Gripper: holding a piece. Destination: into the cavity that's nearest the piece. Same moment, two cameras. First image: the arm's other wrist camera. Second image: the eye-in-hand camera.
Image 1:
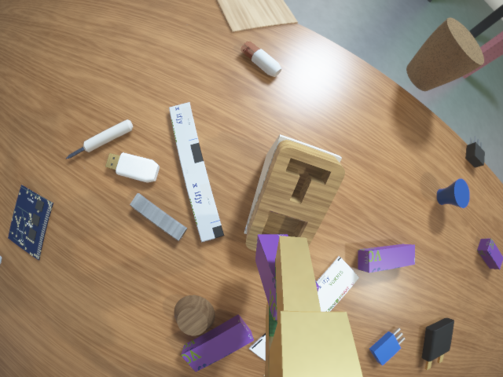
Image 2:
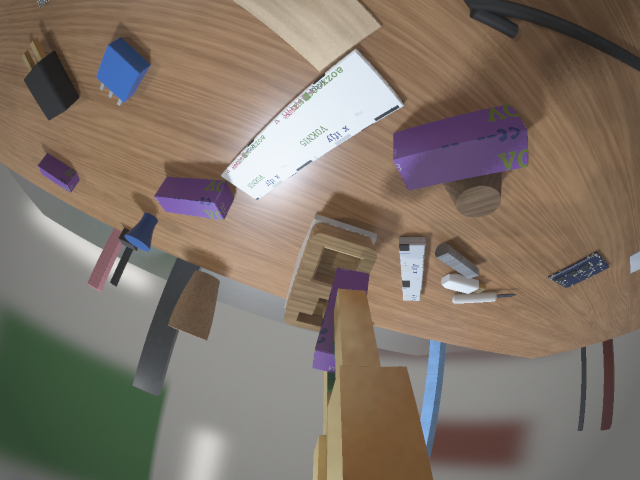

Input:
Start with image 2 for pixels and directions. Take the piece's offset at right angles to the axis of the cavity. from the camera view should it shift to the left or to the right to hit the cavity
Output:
to the left
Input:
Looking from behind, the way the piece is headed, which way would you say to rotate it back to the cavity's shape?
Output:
Clockwise.
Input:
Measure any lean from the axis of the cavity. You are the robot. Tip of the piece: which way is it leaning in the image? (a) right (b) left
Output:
a
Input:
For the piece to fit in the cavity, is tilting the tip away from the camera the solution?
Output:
Yes
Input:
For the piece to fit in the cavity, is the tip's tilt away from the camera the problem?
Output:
No
